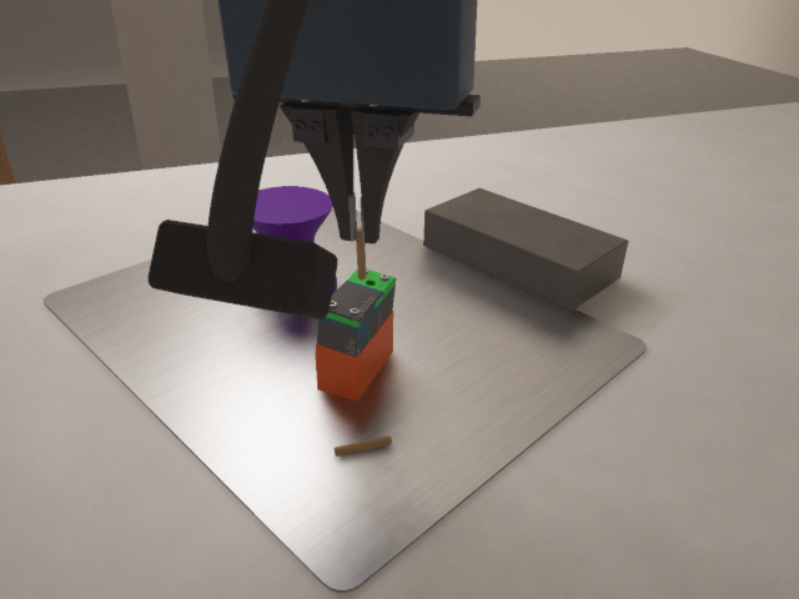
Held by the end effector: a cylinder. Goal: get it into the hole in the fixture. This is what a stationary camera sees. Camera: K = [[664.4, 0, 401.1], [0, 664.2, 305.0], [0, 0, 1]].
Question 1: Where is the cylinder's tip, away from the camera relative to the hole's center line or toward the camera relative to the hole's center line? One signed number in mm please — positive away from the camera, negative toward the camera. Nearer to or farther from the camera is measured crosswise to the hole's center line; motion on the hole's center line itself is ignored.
-9.8
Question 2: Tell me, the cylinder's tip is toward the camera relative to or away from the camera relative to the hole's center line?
toward
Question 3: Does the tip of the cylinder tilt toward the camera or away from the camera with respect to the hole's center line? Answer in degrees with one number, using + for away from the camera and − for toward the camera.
-2
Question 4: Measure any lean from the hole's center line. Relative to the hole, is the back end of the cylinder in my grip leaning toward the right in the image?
No
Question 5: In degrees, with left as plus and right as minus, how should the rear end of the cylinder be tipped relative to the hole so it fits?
-7°
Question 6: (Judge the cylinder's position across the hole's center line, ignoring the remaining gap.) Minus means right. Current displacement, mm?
5.0 mm
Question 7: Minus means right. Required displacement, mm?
-5.0 mm
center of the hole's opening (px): x=370, y=282
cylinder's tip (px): x=362, y=279
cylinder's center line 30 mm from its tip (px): x=360, y=231
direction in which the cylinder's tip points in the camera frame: [0.01, 0.85, 0.52]
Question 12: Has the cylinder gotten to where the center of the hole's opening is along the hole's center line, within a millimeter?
no
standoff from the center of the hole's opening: 7.9 mm
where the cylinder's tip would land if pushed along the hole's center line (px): x=361, y=291
